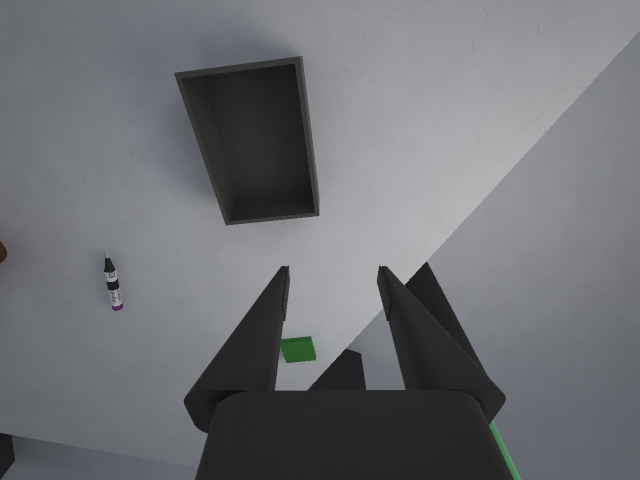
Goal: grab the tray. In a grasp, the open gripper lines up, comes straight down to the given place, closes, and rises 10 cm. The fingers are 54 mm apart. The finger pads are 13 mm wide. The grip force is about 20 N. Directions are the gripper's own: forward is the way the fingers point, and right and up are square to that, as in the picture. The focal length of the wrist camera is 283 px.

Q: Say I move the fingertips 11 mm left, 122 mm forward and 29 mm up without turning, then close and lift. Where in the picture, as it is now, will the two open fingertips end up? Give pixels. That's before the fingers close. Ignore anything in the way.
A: [286, 162] and [345, 163]

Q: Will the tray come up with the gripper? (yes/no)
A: yes
